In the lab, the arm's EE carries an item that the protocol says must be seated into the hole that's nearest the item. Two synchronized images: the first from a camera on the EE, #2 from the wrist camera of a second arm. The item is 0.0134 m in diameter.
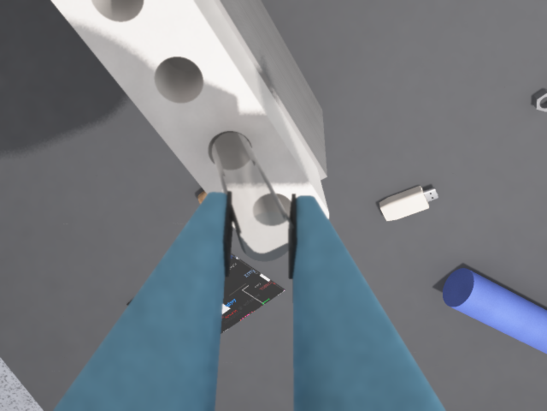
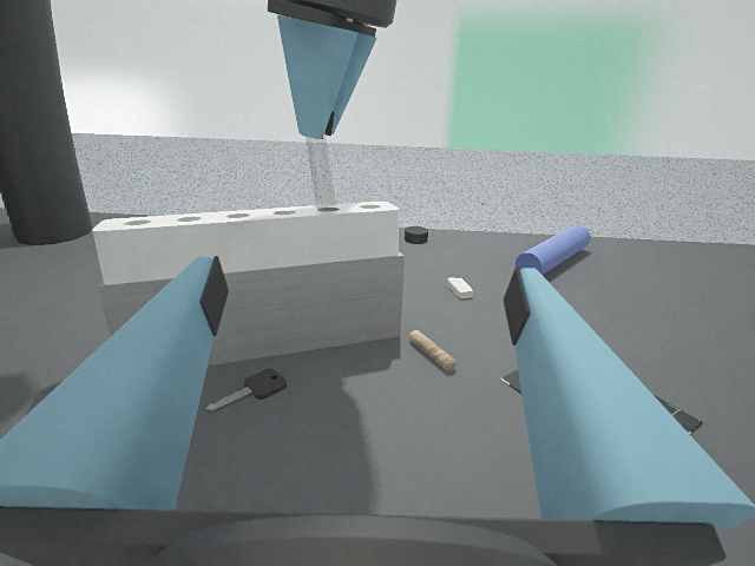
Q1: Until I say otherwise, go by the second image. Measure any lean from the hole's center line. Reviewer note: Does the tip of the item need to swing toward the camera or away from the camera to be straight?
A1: The tip needs to swing 11° away from the camera.
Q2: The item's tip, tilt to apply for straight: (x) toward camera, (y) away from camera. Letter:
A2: y
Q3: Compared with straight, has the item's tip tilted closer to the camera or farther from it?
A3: Closer to the camera.
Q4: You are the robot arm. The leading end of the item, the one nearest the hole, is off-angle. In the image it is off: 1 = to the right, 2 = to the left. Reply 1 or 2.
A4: 1
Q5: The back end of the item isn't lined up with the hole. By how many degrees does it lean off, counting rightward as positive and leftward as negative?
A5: -6°
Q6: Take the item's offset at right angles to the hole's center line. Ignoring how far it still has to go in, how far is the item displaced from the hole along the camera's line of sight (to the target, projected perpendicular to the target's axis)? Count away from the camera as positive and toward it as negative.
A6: +0.6 mm
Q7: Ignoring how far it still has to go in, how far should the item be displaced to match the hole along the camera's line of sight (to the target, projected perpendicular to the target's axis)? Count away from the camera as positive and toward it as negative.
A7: -0.6 mm
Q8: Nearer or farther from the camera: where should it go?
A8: nearer
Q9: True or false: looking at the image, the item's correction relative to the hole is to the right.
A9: True
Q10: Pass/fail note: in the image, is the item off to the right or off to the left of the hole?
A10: Off to the left
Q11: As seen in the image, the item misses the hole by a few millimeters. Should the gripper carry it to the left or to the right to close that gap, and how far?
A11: To the right, 1.1 mm
